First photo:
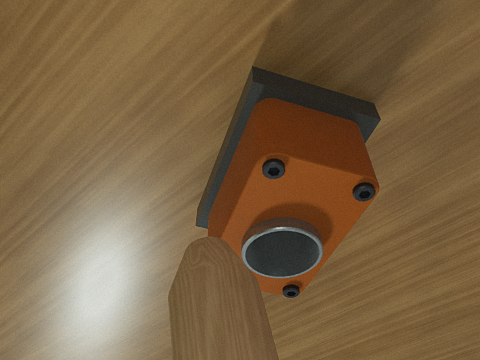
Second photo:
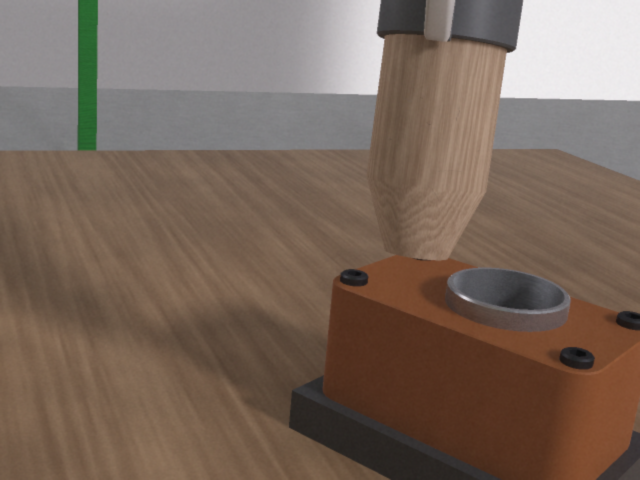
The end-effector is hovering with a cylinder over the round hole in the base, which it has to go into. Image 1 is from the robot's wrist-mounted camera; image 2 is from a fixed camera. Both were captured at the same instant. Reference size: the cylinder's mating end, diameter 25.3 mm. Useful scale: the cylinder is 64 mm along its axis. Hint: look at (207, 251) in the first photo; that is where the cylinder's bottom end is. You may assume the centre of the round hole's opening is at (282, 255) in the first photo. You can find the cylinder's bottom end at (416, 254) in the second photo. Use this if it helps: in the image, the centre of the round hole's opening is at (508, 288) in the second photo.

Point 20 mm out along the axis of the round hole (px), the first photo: (286, 306)
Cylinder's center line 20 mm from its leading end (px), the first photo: (216, 309)
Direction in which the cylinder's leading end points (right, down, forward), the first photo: [-0.18, -0.64, 0.74]
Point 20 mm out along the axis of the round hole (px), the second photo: (521, 206)
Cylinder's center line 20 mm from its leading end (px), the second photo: (429, 160)
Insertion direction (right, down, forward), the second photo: [-0.09, 0.95, 0.31]
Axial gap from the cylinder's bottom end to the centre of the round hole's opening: 12.2 mm
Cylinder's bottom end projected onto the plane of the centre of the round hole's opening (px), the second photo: (409, 306)
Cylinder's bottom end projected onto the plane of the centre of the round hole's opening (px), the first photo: (209, 221)
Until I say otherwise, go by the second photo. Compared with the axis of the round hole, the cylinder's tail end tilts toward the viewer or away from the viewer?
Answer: Away
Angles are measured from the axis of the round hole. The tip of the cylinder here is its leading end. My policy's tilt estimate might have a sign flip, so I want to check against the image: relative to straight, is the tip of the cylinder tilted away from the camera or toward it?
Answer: The tip is tilted toward the camera.
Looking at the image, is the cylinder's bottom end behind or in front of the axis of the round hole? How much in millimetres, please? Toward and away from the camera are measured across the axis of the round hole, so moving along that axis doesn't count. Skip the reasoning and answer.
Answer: 21.4 mm in front
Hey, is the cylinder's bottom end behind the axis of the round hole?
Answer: No
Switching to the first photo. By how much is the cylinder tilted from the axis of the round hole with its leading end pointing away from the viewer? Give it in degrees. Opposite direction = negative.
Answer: +1.5
